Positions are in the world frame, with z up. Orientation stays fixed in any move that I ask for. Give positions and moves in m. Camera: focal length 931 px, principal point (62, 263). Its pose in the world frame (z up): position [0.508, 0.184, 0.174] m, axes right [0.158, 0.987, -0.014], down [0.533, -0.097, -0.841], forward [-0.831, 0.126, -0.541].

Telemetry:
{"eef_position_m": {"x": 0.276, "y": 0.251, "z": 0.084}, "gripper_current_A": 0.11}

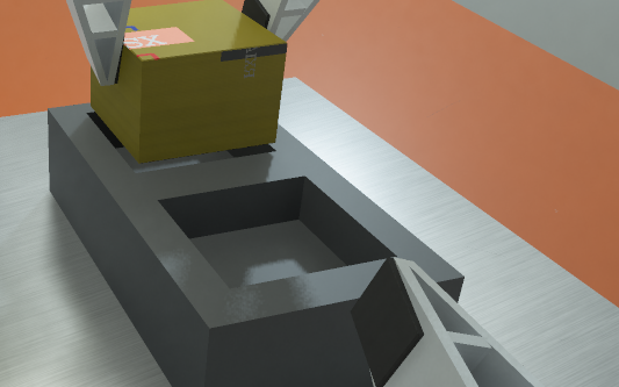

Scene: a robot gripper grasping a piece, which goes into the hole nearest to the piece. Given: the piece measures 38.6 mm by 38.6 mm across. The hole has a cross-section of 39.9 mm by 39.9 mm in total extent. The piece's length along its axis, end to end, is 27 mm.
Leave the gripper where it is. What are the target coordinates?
{"x": 0.276, "y": 0.251, "z": 0.084}

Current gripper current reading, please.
0.11 A

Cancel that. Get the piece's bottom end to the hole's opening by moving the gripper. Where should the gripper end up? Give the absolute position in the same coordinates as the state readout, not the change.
{"x": 0.276, "y": 0.251, "z": 0.082}
